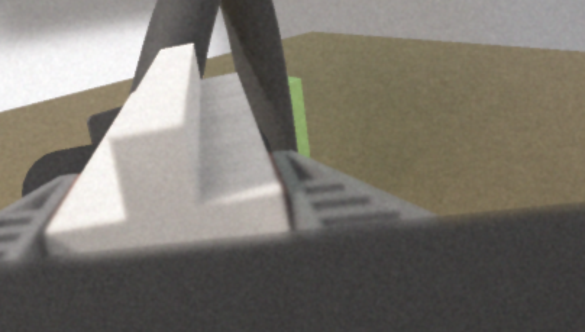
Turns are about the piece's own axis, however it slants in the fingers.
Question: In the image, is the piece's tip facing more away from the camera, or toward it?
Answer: away
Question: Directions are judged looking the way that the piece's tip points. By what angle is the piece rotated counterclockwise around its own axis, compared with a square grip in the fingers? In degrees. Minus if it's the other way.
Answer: 4
